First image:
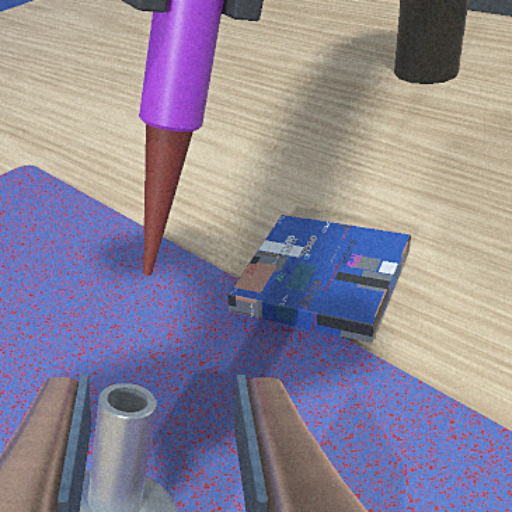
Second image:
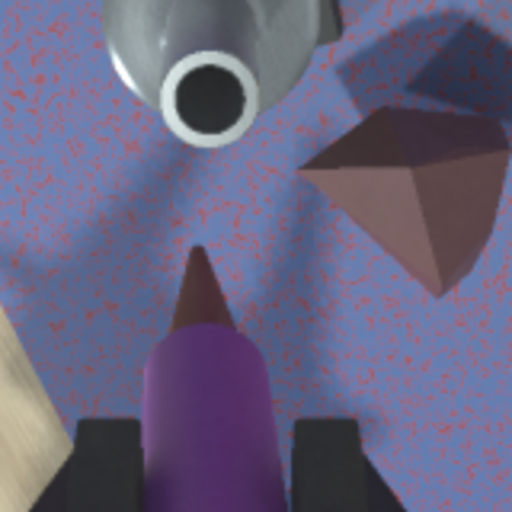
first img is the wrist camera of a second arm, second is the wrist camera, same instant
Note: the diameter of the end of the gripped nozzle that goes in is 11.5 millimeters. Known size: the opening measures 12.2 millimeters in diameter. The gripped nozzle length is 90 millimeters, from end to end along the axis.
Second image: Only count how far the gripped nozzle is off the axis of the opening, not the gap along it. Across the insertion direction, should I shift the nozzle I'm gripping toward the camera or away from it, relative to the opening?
I should shift it toward the camera.

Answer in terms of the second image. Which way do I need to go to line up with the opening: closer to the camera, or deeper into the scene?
Closer to the camera.

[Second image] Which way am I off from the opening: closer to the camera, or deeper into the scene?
Deeper into the scene.

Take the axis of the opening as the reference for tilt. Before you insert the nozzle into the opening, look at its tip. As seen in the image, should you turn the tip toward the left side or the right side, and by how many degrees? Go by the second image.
The right side, 2 degrees

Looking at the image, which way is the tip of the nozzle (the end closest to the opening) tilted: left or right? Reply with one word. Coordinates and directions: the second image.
left

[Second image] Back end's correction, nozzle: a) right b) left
b

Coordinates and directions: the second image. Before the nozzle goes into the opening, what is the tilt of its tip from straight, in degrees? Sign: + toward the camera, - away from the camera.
-3°

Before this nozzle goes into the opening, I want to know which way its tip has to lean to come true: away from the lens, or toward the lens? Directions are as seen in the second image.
Toward the lens

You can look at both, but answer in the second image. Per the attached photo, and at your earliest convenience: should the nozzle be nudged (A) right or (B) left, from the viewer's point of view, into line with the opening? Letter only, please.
A
